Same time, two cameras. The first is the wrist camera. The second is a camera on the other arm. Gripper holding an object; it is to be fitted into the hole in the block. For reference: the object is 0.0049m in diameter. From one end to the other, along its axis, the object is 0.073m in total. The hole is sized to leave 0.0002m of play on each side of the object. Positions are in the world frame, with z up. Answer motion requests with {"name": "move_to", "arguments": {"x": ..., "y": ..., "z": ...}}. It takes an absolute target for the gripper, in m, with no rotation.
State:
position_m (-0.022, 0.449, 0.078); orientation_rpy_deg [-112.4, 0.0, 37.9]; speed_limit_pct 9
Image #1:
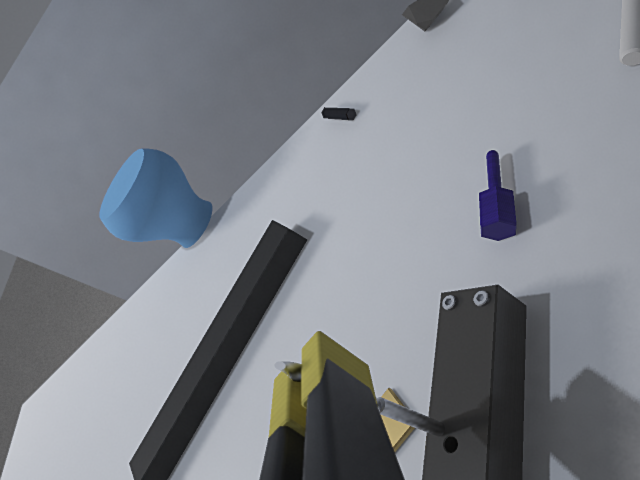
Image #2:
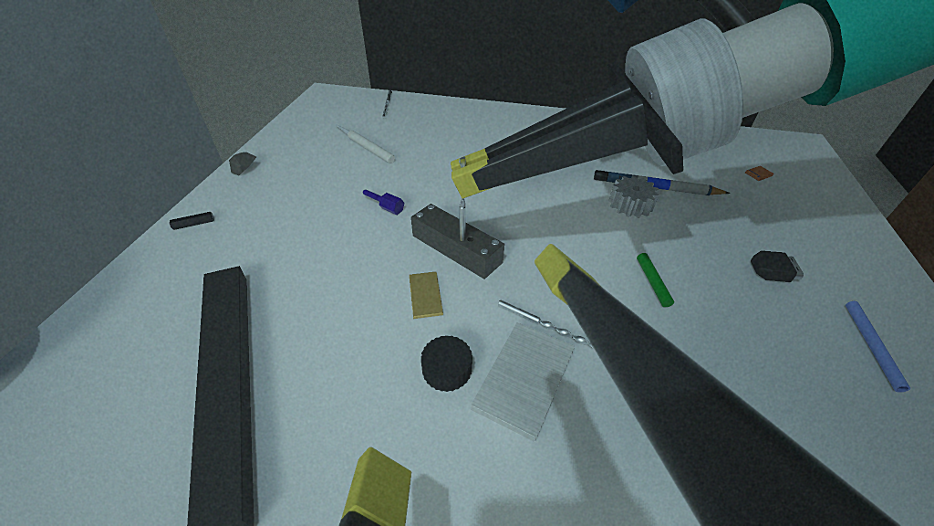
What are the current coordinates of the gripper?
(-0.022, 0.449, 0.078)
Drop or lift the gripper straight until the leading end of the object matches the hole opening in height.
{"name": "move_to", "arguments": {"x": -0.022, "y": 0.449, "z": 0.078}}
